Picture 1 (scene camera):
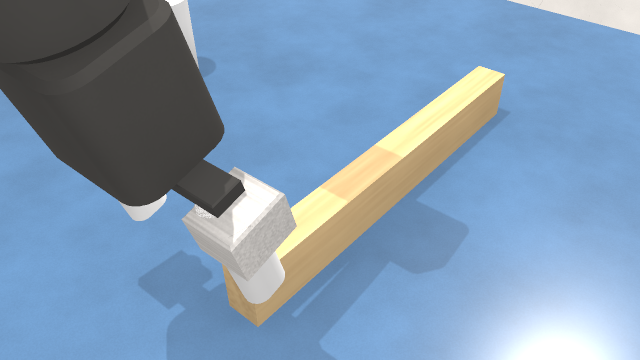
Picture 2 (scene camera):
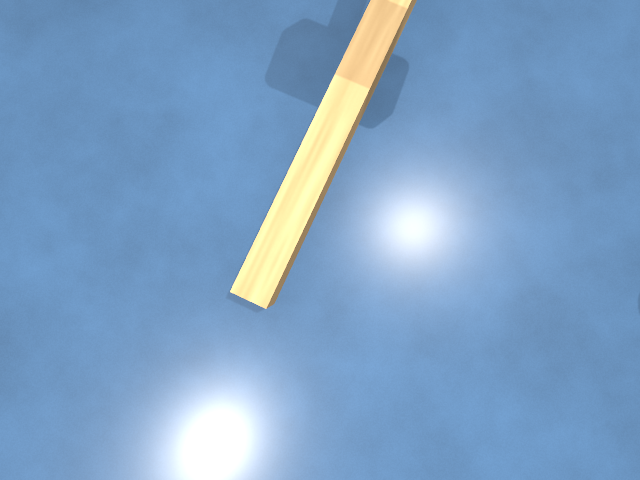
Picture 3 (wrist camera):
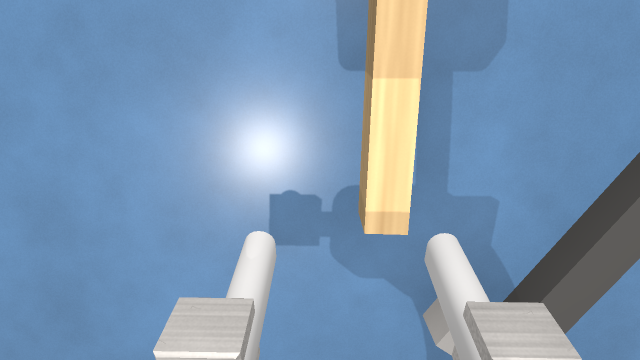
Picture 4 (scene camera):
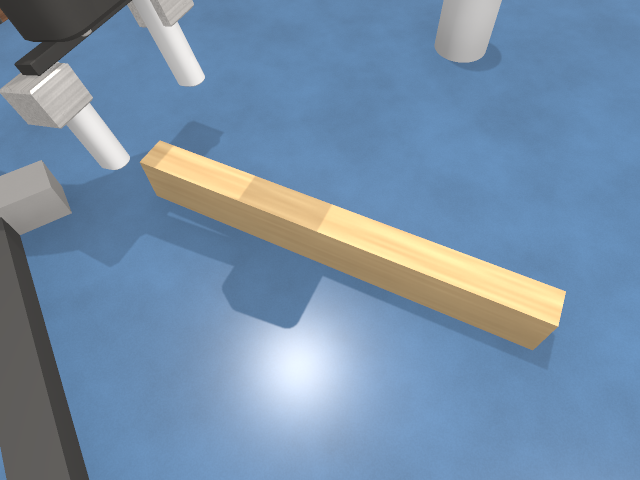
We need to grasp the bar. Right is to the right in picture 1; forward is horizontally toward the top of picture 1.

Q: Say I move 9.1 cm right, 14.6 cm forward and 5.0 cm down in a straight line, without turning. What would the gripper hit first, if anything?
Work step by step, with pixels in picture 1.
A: Path of the gripper's tip: [202, 241] to [381, 138]
Height above the table: 4.0 cm to -1.0 cm
After 3.6 cm, a finger hits the bar at [299, 243].
Answer: The bar
